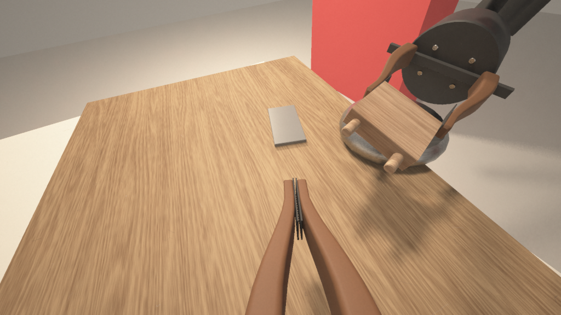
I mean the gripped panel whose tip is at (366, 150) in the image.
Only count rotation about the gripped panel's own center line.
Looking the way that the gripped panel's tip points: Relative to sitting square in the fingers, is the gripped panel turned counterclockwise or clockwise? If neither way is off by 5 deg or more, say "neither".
counterclockwise
